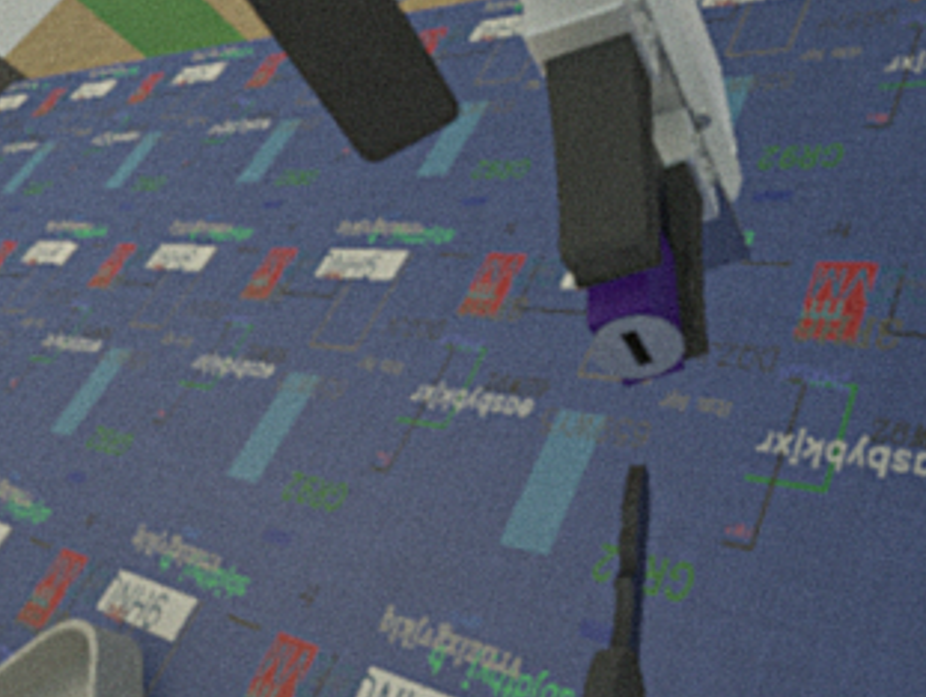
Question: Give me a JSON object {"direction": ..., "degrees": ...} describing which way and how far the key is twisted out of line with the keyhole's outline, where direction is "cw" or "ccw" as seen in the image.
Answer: {"direction": "cw", "degrees": 10}
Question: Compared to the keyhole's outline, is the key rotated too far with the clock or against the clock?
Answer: with
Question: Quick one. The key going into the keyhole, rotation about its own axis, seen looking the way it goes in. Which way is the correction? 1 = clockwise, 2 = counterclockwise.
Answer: 2
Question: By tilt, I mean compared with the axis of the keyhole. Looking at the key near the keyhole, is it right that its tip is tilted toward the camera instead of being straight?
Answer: Yes
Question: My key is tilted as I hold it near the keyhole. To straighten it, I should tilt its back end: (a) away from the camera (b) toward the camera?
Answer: b
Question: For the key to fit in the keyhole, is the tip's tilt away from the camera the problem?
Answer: No
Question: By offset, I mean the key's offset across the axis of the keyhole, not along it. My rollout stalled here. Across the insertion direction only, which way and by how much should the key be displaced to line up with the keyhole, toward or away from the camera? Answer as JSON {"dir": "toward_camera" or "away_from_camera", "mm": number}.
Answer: {"dir": "toward_camera", "mm": 1.3}
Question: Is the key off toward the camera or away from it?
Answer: away
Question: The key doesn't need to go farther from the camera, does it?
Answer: No, it doesn't.
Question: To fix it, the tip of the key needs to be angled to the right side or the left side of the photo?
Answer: It needs to be angled to the left side.
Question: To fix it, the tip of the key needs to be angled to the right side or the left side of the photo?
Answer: It needs to be angled to the left side.
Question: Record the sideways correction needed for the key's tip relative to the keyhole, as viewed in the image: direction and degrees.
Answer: Left, 7°
